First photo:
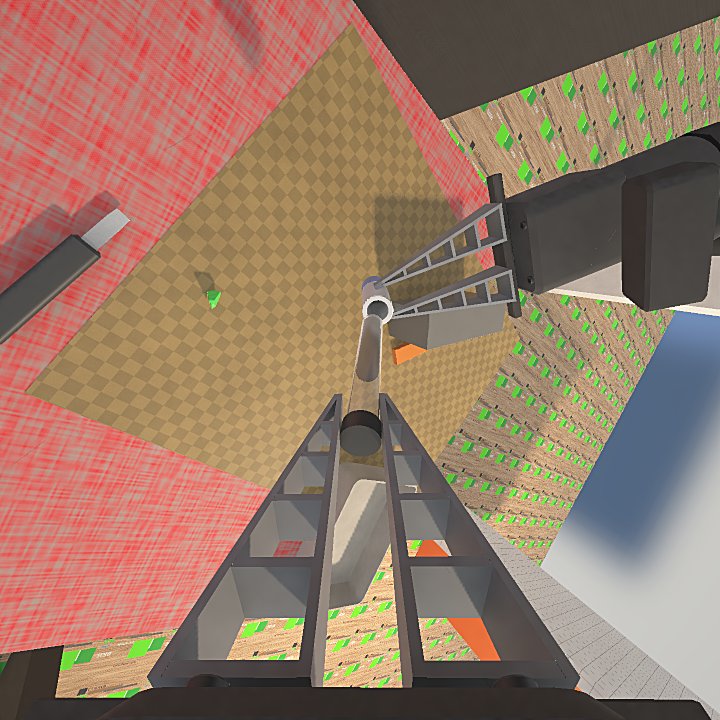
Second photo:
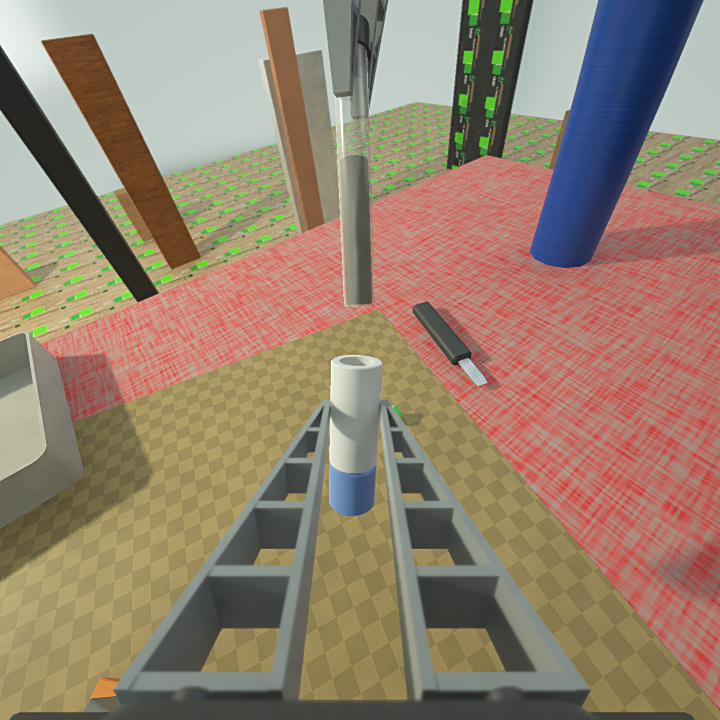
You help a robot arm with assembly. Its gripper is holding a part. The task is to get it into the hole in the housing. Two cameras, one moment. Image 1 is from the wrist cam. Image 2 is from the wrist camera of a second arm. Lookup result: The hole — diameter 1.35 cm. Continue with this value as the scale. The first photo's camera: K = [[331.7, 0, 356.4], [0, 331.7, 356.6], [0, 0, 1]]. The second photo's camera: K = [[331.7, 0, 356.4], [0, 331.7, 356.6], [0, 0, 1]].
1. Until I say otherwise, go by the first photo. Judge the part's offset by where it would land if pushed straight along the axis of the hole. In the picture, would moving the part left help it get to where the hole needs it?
No
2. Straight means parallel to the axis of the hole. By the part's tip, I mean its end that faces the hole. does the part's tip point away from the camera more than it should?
no
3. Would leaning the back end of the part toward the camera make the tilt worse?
No
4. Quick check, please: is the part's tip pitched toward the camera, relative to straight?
Yes
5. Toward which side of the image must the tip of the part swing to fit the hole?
Left
